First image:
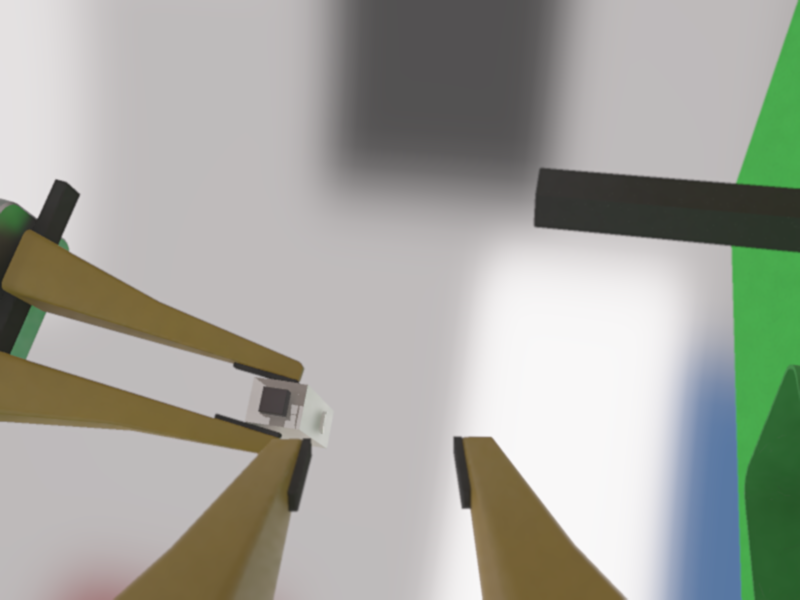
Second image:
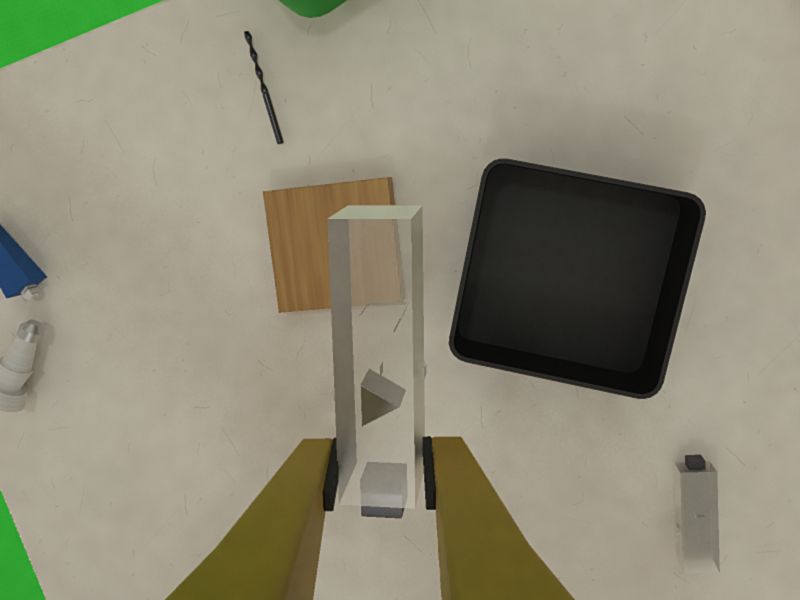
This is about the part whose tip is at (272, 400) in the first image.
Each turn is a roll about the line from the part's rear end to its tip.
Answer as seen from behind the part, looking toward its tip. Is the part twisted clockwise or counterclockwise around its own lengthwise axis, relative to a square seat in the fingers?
Clockwise

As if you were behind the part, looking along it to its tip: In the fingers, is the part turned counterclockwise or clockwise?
Clockwise

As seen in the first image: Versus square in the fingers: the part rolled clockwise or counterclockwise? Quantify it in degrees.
Counterclockwise, 8 degrees
